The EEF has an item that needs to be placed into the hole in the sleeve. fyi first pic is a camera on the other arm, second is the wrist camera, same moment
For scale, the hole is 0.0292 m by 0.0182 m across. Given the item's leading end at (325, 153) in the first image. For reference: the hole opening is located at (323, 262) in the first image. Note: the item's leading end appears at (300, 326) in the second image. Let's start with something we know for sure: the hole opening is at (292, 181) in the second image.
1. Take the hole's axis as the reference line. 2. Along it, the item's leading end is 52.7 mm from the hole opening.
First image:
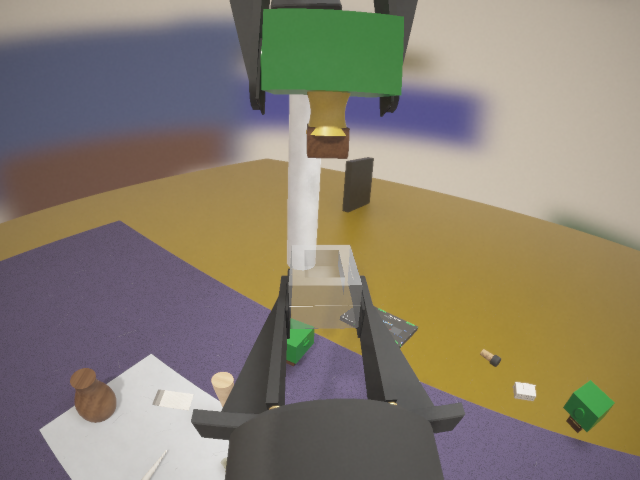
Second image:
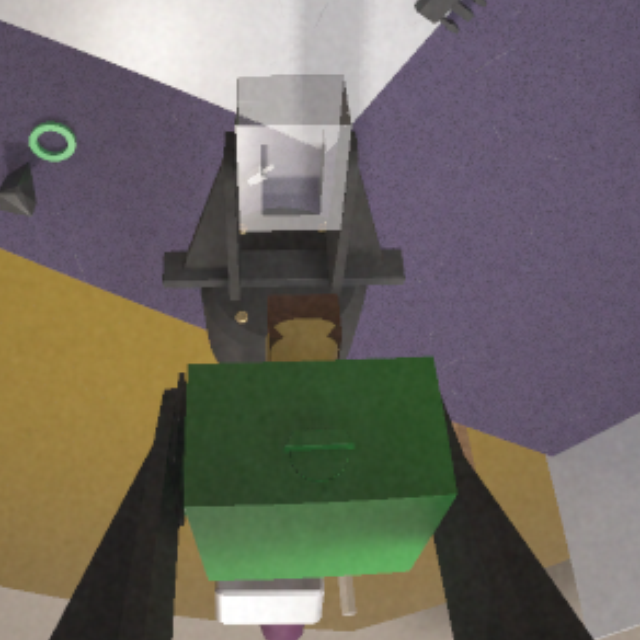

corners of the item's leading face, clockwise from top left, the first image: (307, 149), (340, 150), (347, 159), (307, 158)
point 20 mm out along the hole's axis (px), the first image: (324, 224)
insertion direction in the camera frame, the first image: [-0.02, 0.92, 0.39]
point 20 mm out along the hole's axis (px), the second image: (294, 231)
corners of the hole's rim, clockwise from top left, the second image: (261, 144), (325, 143), (320, 215), (261, 215)
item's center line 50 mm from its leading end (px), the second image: (313, 518)
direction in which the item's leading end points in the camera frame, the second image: [-0.05, -0.79, 0.61]
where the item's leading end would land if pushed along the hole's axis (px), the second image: (292, 179)
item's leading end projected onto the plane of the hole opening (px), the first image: (322, 262)
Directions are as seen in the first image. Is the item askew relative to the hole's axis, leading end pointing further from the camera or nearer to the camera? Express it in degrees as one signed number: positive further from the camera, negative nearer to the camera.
0
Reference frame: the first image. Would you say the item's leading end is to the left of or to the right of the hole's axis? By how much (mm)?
0 mm
